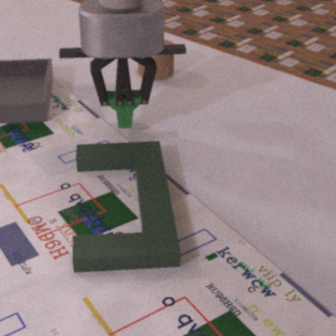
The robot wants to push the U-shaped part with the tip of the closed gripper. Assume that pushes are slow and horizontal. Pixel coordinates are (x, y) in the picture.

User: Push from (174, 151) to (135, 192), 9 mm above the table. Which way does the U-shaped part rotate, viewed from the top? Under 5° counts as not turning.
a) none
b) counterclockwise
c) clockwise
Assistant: b
